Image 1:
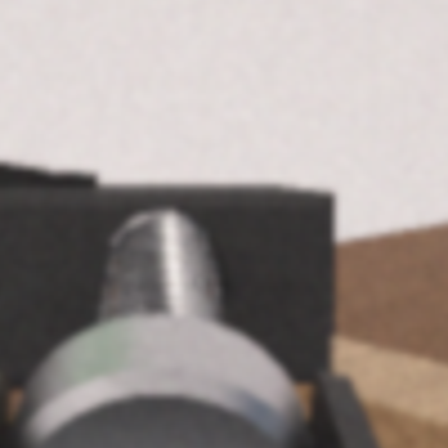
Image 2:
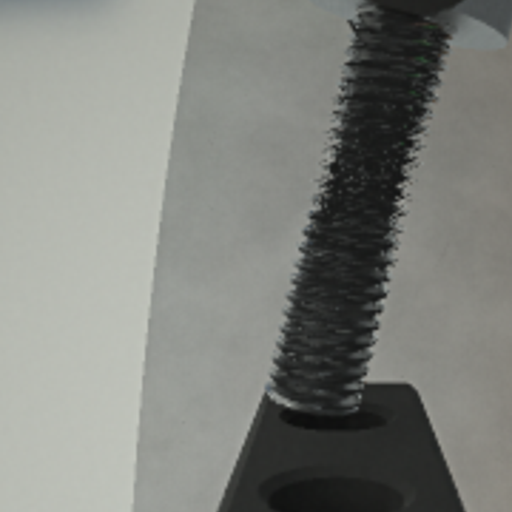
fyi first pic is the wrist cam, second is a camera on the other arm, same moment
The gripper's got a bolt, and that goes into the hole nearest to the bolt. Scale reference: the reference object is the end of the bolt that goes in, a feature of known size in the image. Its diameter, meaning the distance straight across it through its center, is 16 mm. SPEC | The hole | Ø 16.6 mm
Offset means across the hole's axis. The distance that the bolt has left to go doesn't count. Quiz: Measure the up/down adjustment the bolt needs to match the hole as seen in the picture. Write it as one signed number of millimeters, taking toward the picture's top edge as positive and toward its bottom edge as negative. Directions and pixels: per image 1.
-4.3 mm
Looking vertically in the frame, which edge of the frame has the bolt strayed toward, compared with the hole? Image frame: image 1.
The top edge
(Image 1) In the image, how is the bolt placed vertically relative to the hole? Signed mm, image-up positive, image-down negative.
+4.3 mm
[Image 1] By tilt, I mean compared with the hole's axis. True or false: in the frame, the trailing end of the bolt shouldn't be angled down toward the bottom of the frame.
True
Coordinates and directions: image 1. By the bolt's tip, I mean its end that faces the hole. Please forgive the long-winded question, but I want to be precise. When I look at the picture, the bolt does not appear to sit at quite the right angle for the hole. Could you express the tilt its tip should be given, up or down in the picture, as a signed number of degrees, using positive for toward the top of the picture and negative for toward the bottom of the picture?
-14°
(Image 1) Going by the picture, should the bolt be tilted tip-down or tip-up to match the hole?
tip-down
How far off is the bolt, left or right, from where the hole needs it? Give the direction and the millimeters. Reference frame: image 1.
1.3 mm left
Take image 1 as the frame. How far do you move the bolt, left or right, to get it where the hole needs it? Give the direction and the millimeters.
1.3 mm right
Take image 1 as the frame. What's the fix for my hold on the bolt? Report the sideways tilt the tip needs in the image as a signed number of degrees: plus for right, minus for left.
-3°
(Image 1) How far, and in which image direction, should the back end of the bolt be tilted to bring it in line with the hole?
3° to the right
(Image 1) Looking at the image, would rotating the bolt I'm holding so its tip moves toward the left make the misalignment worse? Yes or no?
No
